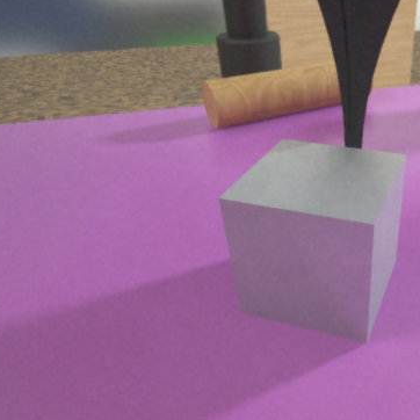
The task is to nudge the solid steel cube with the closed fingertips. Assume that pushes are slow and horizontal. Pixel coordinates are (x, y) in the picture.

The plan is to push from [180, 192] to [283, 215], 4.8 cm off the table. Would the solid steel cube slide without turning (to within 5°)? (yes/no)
no

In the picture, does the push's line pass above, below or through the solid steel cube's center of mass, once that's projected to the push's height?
Below it

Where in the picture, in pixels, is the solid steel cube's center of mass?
[322, 234]
